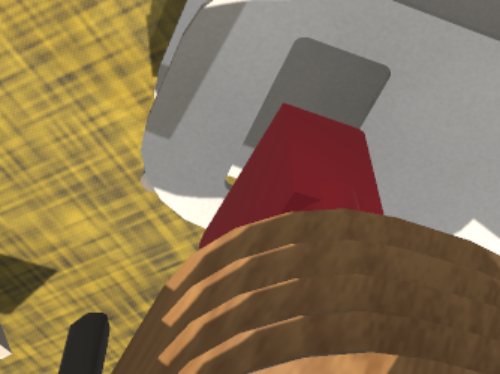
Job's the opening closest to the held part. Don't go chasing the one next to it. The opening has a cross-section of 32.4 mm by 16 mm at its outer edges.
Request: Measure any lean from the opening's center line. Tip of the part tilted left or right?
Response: Left
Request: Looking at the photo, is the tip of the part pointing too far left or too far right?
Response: It's pointing too far left.
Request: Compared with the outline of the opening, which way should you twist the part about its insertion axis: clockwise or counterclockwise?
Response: Twist it counterclockwise.
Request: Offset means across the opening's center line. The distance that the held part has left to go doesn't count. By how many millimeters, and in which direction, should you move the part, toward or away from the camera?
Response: 0.9 mm toward the camera
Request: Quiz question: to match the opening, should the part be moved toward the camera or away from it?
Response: Toward it
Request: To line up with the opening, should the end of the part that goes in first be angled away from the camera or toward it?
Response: away
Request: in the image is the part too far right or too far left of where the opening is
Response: too far left
